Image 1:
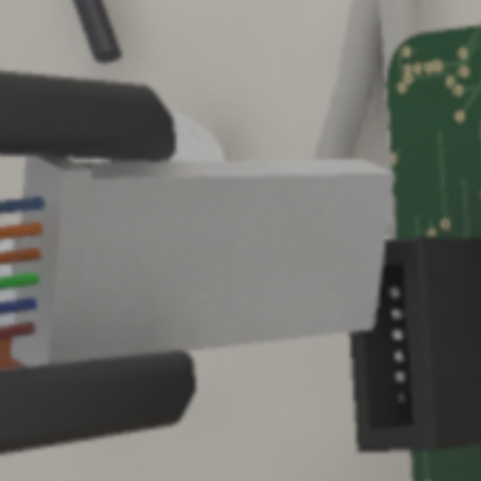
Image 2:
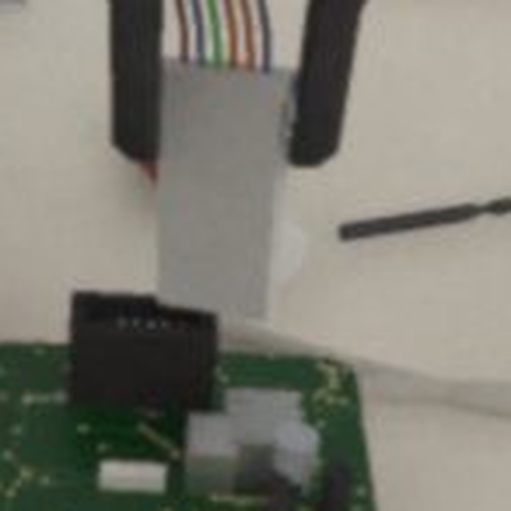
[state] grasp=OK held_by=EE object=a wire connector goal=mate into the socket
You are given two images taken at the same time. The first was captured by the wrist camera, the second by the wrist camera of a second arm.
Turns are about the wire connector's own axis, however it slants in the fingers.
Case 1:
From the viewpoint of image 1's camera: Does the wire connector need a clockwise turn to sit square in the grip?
no

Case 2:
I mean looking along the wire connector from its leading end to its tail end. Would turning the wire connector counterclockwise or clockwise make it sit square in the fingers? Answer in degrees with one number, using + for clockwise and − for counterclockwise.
19

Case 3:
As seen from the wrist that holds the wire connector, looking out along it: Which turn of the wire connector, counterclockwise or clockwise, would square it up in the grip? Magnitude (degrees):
counterclockwise, 19°
